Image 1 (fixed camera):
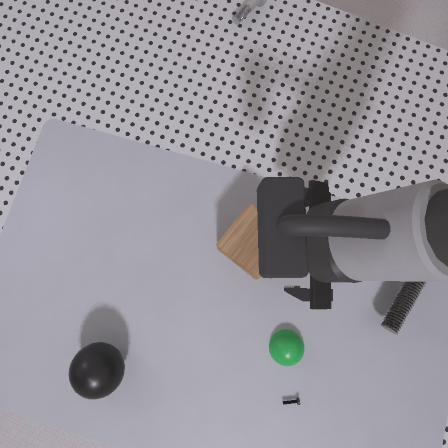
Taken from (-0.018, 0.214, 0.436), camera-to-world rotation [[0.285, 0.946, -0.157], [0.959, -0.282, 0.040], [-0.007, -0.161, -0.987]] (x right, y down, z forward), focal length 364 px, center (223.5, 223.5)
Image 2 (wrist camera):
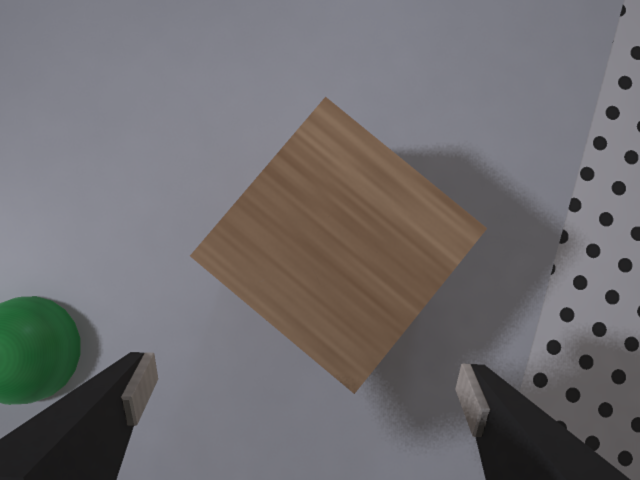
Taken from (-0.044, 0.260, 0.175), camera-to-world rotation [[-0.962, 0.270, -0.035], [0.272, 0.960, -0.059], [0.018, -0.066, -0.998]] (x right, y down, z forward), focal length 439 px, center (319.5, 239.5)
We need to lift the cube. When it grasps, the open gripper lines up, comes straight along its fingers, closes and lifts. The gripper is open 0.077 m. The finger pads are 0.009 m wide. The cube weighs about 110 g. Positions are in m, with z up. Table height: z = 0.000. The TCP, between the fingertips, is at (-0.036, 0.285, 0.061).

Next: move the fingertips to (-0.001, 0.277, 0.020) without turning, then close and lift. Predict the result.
A finger hits the cube on the way in.

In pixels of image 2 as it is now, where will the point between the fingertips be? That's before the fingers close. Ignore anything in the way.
(208, 350)

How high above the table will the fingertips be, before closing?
0.020 m

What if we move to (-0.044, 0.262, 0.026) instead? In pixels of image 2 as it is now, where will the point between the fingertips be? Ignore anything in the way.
(315, 275)
